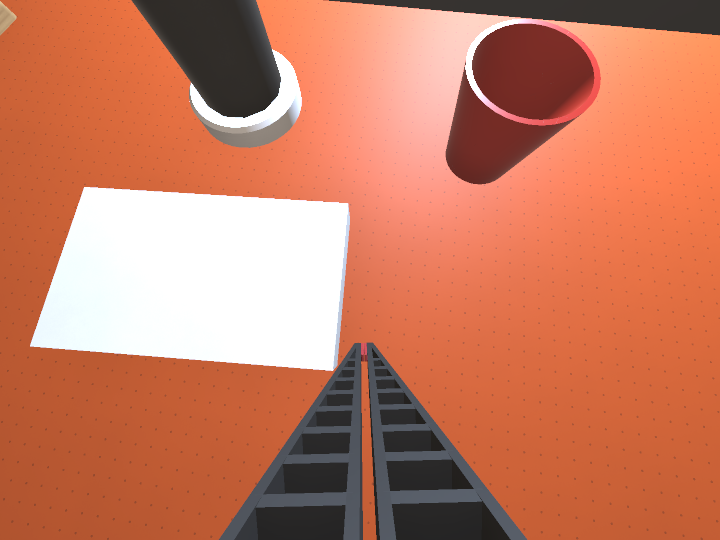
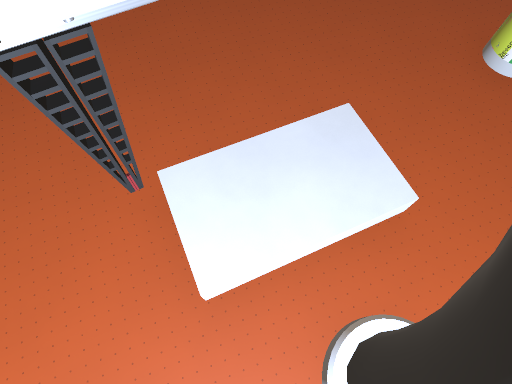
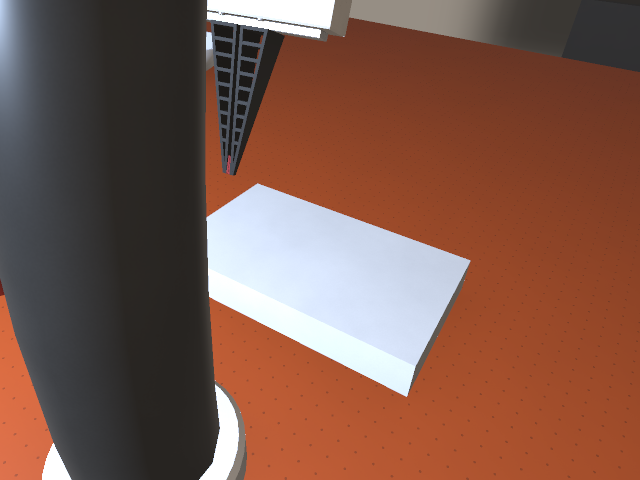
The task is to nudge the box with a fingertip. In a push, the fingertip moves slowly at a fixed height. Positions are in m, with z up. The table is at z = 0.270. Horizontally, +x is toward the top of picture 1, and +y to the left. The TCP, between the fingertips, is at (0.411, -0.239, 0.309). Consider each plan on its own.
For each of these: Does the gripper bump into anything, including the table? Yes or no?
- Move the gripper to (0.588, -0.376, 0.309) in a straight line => Yes
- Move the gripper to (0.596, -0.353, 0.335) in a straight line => Yes
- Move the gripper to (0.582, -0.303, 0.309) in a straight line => Yes
